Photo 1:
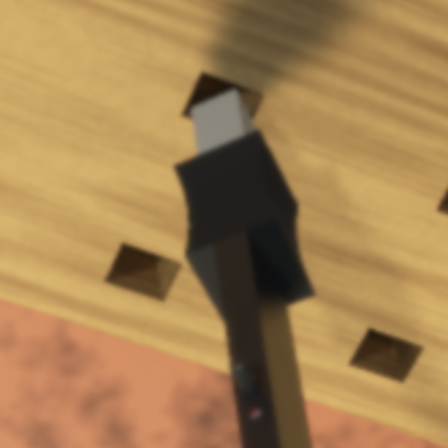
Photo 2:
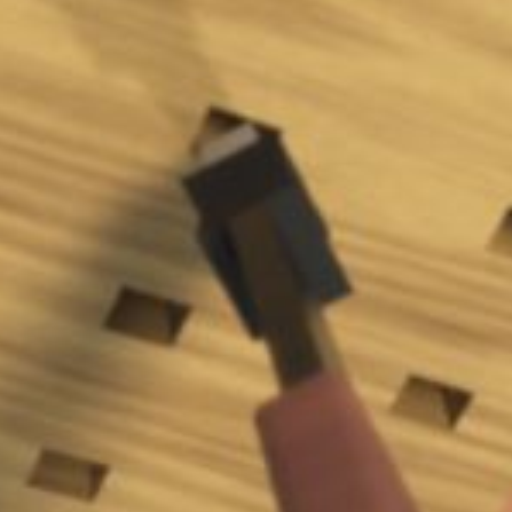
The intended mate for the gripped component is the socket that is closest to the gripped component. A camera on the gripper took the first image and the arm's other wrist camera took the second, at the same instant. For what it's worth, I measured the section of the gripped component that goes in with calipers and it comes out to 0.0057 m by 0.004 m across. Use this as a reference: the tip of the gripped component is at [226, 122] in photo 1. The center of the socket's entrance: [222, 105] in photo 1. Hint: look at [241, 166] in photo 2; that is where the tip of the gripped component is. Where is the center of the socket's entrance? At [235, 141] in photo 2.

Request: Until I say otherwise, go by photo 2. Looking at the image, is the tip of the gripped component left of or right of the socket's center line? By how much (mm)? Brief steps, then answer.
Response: Tip at [241, 166], socket at [235, 141]
Gap along the axis ≈ 3.5 mm
Pushed straight in, it lands at [237, 141]
Its miss has a component of 1.2 px right
Scale that way ≈ 13.71 px/mm
Offset = 1.2 / 13.71 = 0.1 mm
Final answer: Right, 0.1 mm
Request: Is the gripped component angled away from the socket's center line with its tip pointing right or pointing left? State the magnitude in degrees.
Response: Left, 3°
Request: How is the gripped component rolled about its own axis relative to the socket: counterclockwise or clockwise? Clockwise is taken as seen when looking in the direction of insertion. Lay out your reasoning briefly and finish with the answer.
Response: Across its tip, its midline runs from [217, 179] to [266, 153]
Matched to the socket, that would run from [231, 191] to [252, 141]
So it's rolled about 41° clockwise
Final answer: Clockwise
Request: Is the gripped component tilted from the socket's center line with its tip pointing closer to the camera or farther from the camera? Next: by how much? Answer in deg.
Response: Farther, 12°
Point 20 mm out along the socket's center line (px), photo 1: [254, 212]
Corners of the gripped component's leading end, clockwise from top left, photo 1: [190, 106], [235, 87], [262, 138], [217, 156]
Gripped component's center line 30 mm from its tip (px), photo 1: [267, 376]
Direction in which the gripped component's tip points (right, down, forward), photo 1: [-0.05, -0.76, 0.65]
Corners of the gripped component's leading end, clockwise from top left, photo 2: [199, 146], [249, 120], [283, 186], [234, 212]
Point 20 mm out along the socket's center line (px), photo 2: [265, 298]
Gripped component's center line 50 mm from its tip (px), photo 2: [351, 484]
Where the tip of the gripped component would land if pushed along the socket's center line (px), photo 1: [221, 105]
